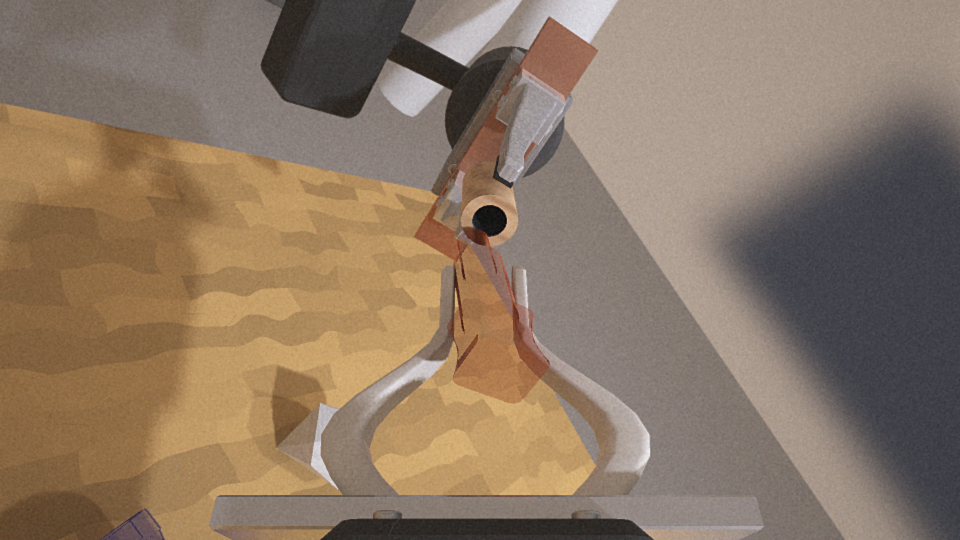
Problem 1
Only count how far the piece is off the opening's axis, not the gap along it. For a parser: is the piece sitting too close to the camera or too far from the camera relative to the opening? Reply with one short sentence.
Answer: It is too far from the camera.

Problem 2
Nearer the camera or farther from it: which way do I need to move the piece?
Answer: Nearer the camera.

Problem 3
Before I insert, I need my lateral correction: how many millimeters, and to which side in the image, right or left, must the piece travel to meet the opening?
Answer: 4.9 mm, right

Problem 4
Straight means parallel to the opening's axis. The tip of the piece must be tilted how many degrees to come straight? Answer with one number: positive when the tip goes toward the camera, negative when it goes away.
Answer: -3°

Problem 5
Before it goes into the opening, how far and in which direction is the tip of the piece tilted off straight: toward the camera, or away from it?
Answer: 3° toward the camera

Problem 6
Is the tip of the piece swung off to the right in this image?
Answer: No.
